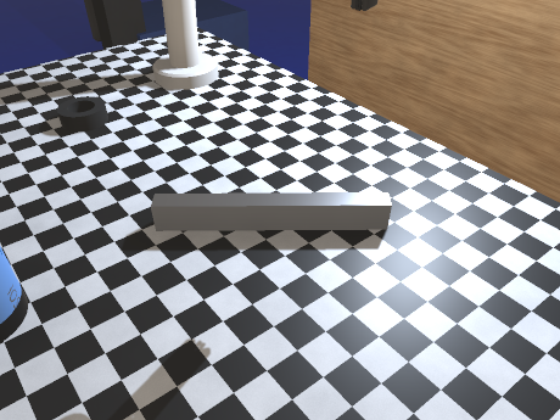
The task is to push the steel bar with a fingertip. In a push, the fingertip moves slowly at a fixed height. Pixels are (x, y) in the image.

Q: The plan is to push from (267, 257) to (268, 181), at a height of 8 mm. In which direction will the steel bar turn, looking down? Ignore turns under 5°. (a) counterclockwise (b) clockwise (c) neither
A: b
